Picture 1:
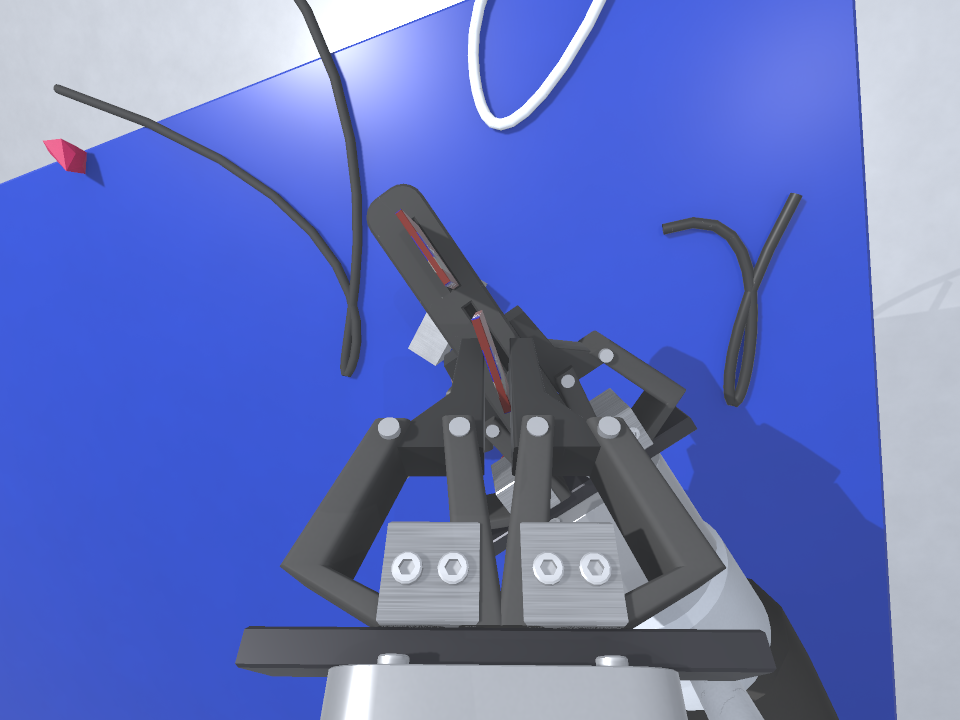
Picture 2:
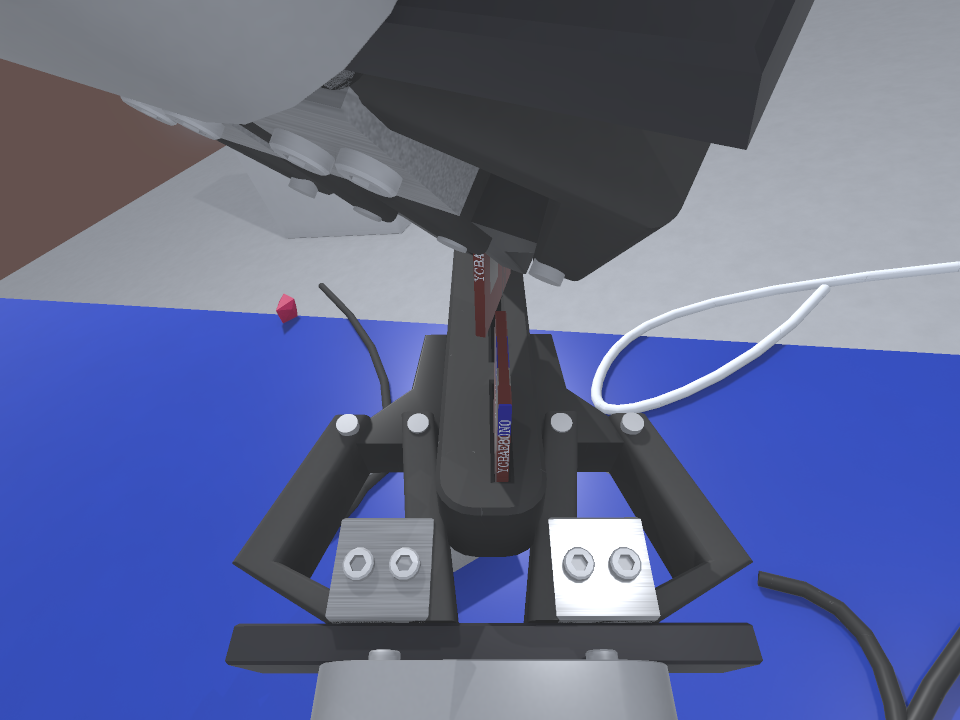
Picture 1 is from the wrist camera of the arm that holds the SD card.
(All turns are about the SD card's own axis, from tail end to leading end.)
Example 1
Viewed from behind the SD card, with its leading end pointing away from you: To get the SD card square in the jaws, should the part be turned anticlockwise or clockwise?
clockwise
